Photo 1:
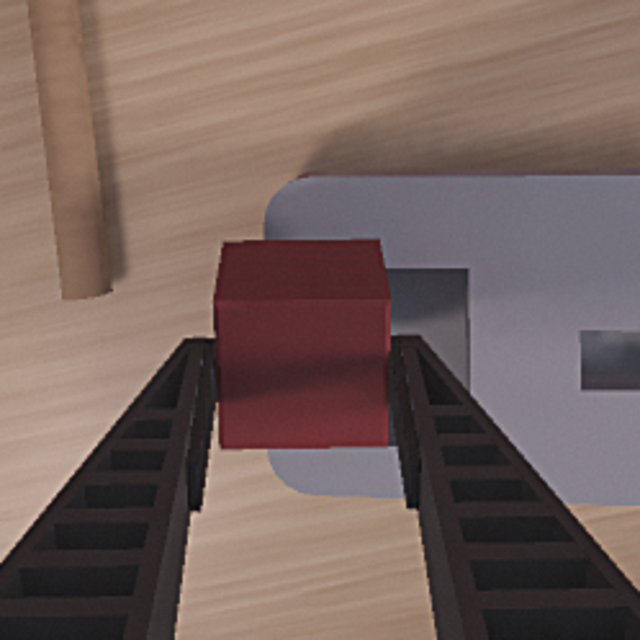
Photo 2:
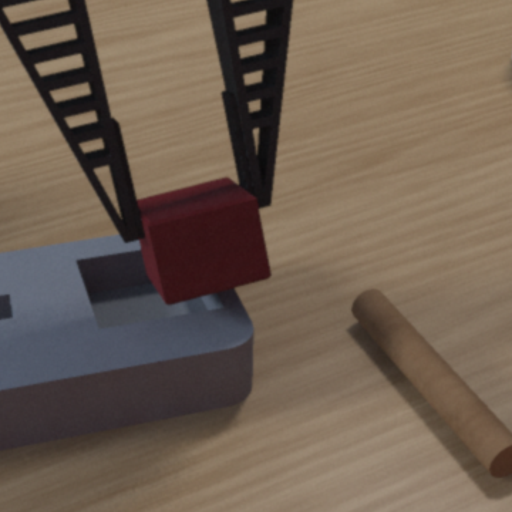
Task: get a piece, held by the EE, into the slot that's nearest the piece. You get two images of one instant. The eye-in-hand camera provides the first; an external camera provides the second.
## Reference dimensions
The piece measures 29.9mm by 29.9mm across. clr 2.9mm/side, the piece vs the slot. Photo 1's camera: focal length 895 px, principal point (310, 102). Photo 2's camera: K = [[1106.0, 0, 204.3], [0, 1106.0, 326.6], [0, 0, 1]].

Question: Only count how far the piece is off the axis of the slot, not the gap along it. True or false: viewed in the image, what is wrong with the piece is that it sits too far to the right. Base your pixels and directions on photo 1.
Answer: False
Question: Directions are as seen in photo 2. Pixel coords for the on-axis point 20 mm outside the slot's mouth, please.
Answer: (144, 224)
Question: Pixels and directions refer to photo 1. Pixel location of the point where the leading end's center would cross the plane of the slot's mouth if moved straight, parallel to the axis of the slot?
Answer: (305, 299)
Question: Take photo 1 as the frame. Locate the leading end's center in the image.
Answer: (302, 306)
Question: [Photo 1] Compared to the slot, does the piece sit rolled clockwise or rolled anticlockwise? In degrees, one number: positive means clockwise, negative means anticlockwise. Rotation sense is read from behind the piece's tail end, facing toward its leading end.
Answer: 1
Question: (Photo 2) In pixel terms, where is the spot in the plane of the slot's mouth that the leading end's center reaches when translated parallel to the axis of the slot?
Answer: (207, 296)
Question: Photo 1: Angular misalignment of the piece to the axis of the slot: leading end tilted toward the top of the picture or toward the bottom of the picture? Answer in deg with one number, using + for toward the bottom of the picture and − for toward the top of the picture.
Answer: -18
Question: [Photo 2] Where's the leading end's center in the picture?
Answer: (207, 278)
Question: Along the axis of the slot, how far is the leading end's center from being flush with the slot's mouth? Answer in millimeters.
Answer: 6 mm
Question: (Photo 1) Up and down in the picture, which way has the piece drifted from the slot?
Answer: Up
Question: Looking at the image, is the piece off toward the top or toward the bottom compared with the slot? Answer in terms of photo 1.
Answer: It's off toward the top of the image.
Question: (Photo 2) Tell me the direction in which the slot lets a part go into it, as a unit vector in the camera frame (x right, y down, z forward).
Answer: [0.01, 0.80, 0.60]
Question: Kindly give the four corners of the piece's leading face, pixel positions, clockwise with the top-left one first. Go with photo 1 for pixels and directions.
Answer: (228, 243), (374, 241), (372, 367), (233, 368)
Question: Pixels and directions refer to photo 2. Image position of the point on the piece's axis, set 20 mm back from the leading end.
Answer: (193, 211)
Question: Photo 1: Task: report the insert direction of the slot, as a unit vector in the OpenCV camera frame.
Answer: [0.11, 0.00, 0.99]
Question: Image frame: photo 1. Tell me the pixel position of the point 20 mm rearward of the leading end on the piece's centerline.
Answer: (302, 367)
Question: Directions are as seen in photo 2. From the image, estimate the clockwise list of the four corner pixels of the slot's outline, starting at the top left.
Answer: (75, 260), (190, 241), (223, 307), (99, 329)
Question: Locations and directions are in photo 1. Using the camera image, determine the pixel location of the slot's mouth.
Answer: (380, 357)
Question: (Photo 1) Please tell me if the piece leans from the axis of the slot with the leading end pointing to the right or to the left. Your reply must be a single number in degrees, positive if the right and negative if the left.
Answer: -7
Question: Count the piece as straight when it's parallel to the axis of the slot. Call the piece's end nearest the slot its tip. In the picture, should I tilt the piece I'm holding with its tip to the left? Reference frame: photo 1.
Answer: No
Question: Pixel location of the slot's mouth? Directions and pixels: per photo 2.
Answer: (147, 283)
